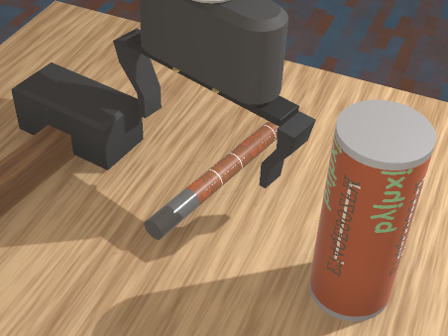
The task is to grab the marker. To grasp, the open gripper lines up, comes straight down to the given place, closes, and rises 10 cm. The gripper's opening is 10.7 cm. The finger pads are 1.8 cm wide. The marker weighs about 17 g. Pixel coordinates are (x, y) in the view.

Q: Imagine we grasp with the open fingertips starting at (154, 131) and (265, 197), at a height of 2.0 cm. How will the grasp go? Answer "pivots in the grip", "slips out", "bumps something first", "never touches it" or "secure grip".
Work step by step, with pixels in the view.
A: Way in: clear.
Between the pads: nothing. They close 0.4 cm short of it.
Answer: never touches it
